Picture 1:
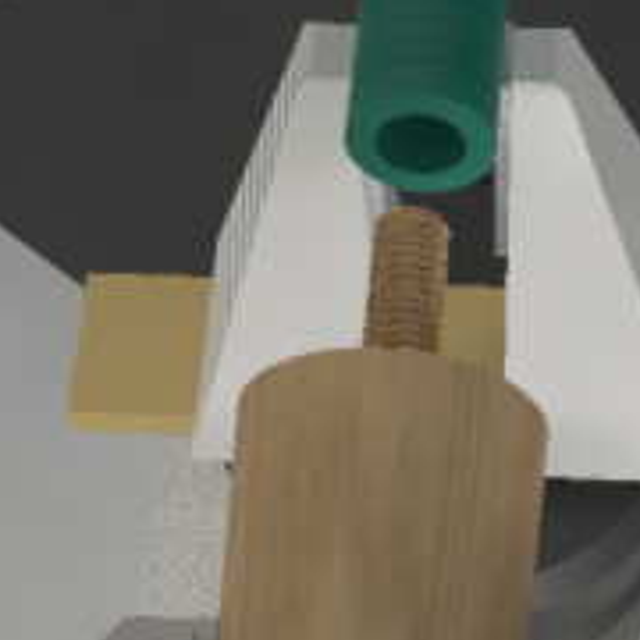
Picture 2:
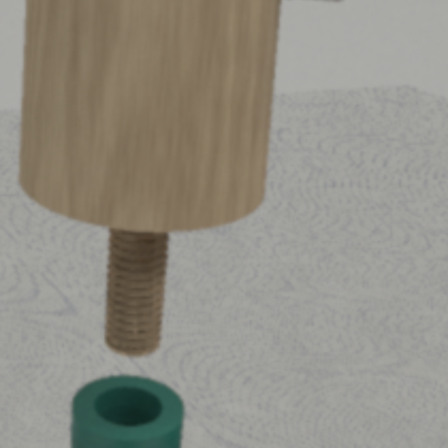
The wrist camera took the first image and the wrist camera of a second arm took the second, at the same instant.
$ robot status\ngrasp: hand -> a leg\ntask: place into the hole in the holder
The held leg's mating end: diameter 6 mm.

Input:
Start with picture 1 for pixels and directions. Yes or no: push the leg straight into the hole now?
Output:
Yes. It's lined up and straight, so push it straight in.
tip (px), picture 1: (412, 227)
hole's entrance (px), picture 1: (420, 145)
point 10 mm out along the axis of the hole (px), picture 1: (409, 249)
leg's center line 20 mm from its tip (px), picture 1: (389, 457)
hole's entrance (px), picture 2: (128, 405)
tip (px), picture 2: (132, 343)
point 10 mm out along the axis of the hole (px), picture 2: (133, 326)
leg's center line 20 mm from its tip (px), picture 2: (144, 155)
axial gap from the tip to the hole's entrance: 8.0 mm
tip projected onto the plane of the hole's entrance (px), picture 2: (128, 405)
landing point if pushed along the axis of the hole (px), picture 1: (420, 145)
